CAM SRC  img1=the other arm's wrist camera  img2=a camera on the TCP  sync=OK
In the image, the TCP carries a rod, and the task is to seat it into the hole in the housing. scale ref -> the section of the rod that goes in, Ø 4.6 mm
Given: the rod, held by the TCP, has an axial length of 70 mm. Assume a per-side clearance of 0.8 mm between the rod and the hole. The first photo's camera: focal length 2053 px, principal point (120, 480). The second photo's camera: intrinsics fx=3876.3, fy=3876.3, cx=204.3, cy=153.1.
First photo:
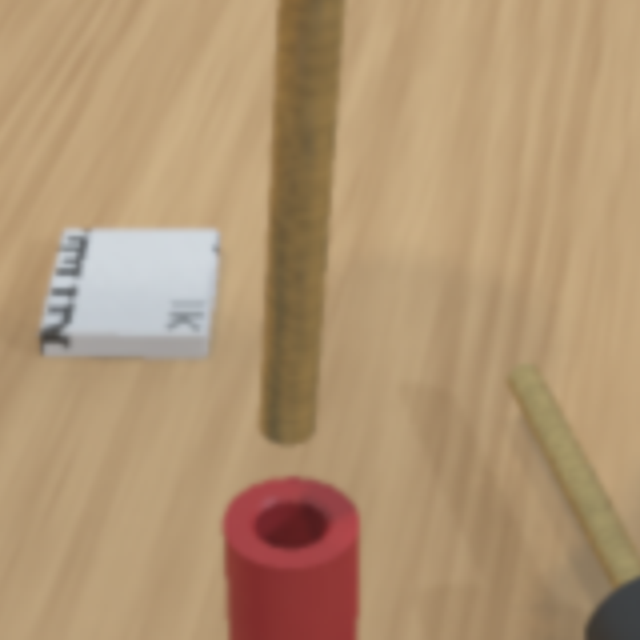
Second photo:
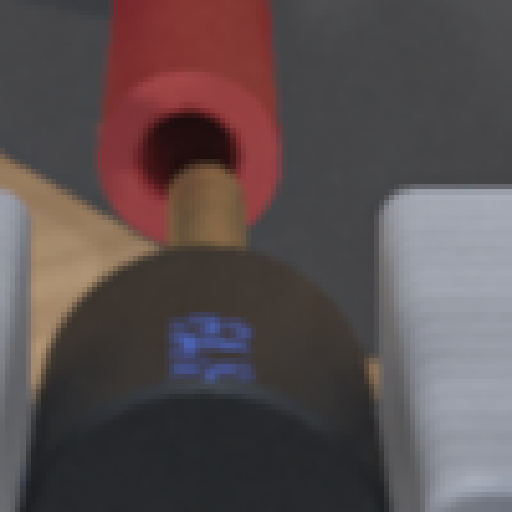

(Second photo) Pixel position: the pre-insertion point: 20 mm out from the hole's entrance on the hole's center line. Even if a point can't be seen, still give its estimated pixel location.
(187, 253)

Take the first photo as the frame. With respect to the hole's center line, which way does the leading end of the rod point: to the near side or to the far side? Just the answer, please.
Far side

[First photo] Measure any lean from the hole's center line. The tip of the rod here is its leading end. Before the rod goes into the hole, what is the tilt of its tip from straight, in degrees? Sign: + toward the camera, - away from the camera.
-2°

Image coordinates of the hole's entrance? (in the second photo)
(188, 159)

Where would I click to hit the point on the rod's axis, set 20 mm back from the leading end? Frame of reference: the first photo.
(299, 216)

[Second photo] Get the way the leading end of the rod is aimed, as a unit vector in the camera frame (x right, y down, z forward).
[0.00, -0.20, 0.98]

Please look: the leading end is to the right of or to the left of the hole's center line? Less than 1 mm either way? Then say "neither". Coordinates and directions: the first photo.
neither

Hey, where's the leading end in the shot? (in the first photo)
(287, 426)

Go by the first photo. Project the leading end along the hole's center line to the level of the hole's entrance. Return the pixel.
(289, 530)

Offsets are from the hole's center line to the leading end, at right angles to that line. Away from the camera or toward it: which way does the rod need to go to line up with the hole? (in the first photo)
away

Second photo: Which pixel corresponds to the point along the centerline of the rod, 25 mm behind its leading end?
(205, 305)

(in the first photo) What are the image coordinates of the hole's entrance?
(291, 521)

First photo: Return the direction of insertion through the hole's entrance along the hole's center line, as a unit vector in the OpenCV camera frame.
[0.07, 0.76, 0.65]

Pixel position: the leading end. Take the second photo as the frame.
(205, 203)

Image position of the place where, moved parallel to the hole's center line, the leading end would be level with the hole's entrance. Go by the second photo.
(205, 153)

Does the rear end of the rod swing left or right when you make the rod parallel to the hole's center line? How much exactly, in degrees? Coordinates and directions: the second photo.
0 degrees
